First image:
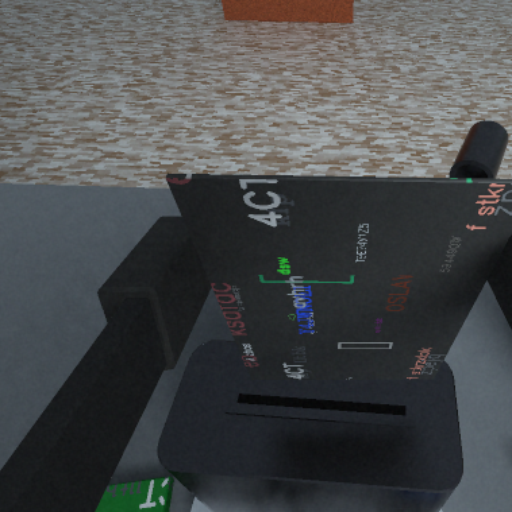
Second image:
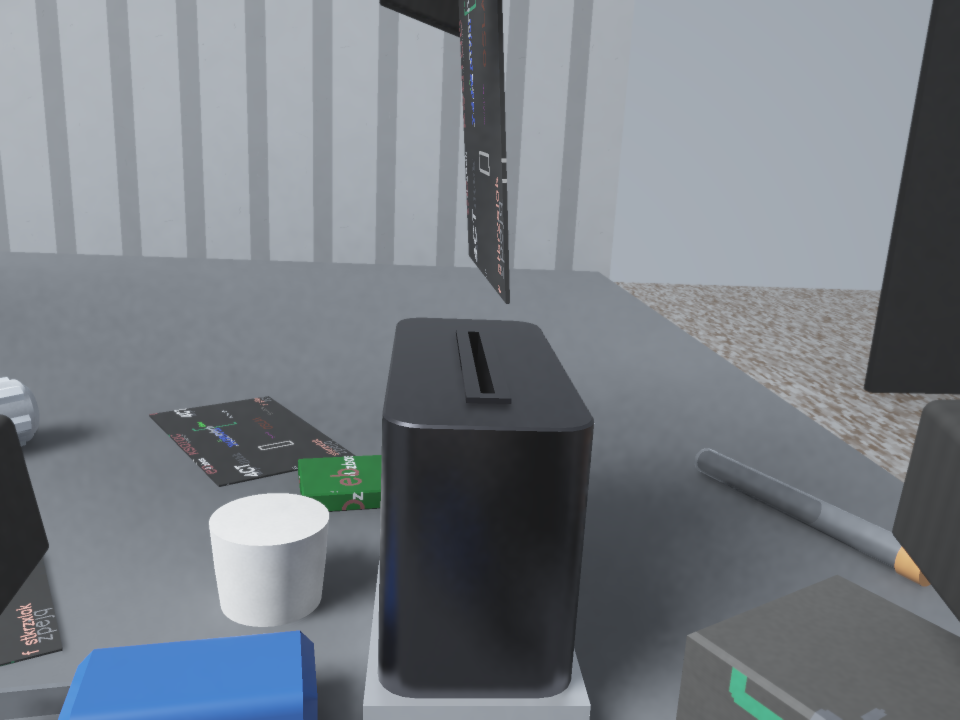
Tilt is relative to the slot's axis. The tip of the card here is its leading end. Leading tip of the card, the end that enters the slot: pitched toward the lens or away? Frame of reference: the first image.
Away
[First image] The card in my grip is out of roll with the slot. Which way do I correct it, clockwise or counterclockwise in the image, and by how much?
Clockwise, by 5°.
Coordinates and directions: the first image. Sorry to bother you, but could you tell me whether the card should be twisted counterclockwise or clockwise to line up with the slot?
Clockwise
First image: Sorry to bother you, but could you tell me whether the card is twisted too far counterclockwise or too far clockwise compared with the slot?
Counterclockwise
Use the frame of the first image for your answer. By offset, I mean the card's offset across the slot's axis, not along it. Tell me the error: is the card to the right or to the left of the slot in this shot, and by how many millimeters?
To the right, 7.5 millimeters
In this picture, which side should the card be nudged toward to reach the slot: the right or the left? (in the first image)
It should be nudged toward the left.
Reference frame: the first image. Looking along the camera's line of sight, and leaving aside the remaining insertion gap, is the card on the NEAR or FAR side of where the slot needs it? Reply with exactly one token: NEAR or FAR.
NEAR
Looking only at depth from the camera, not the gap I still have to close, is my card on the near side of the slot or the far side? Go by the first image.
It's on the near side.
